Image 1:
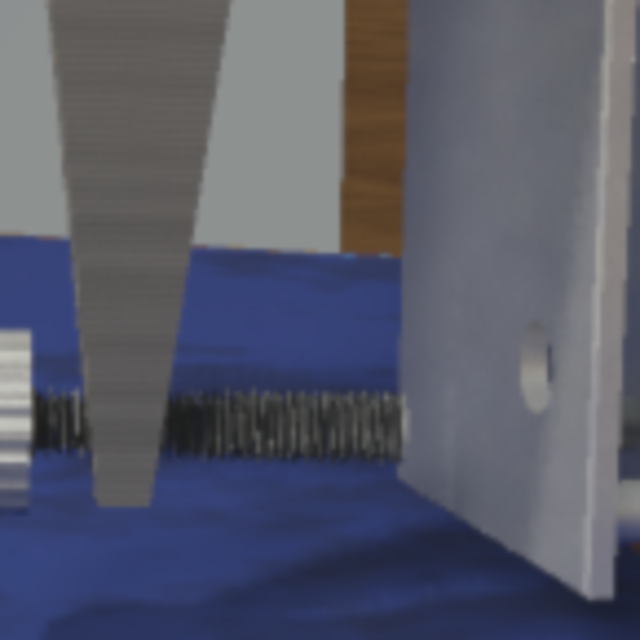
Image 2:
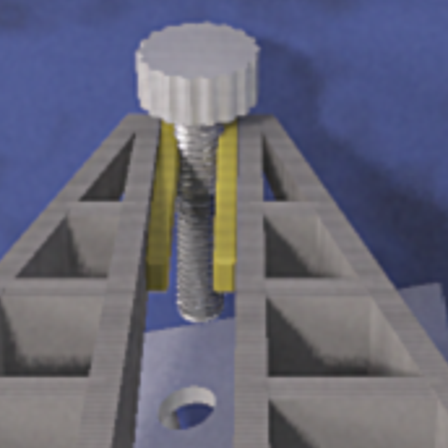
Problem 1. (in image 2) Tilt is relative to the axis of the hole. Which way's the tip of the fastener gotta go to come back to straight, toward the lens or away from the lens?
Toward
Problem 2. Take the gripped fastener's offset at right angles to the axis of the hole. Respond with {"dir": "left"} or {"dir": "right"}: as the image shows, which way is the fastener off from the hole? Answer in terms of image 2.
{"dir": "right"}
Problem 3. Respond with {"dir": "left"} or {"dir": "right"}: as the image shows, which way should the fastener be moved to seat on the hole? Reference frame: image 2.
{"dir": "left"}
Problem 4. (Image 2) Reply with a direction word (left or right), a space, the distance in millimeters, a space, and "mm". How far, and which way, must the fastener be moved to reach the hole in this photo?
left 4.9 mm
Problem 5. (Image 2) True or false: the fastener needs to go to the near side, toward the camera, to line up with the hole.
True
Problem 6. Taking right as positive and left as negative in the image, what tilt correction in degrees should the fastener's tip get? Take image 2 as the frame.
11°
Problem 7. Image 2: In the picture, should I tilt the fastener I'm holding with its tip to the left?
No
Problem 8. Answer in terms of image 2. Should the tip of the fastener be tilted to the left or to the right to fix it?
The tip should be tilted to the right.
